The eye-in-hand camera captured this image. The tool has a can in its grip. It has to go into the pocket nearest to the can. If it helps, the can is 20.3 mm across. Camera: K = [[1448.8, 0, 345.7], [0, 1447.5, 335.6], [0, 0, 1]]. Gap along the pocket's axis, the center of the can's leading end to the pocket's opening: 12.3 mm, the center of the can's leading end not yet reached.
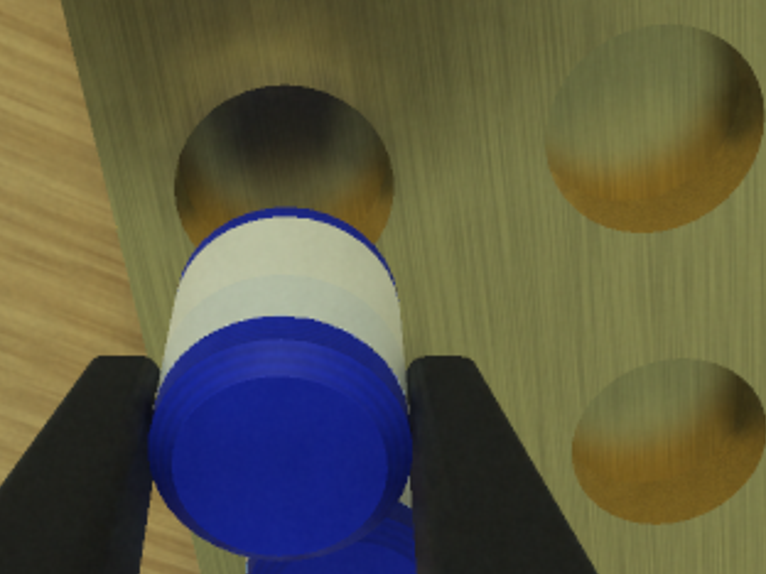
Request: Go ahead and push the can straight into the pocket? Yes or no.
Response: No. Tilt the can's back end 2° right, pivoting on its leading end. Shift the can 5.8 mm to the near side. Then push it straight in.
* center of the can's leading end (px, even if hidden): [288, 299]
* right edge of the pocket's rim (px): [393, 186]
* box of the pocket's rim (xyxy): [174, 85, 393, 288]
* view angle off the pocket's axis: 23°
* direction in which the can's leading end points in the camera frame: [-0.01, -0.48, 0.88]
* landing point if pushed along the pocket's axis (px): [285, 243]
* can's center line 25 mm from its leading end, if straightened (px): [294, 444]
